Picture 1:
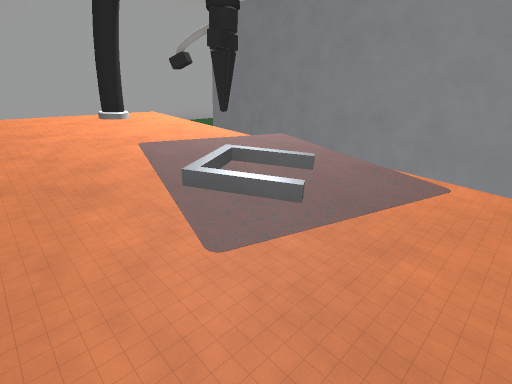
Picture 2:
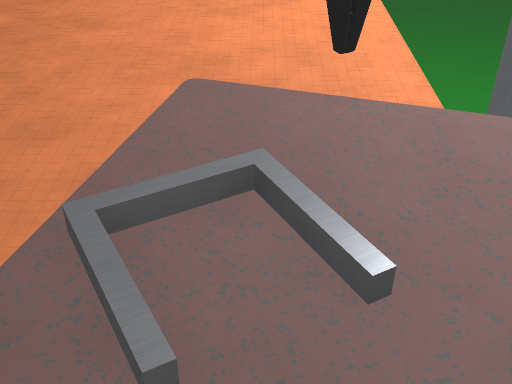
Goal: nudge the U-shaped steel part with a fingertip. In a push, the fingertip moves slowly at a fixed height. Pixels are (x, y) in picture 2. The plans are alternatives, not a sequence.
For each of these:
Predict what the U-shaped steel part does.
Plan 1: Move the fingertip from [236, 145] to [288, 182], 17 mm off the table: It slides, and turns clockwise by about 20° (seen from above).
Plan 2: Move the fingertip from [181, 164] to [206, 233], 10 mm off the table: It slides along with almost no turn.
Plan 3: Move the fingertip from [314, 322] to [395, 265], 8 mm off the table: It slides, and turns counterclockwise by about 15° (seen from above).
